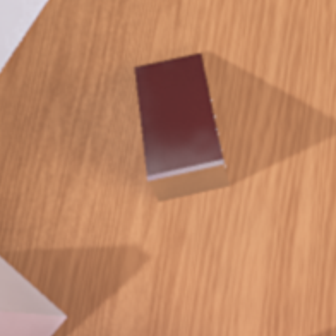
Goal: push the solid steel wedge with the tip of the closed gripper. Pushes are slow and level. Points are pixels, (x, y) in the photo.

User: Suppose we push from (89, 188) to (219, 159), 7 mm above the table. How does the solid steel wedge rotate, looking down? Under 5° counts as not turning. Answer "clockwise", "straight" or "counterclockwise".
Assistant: counterclockwise
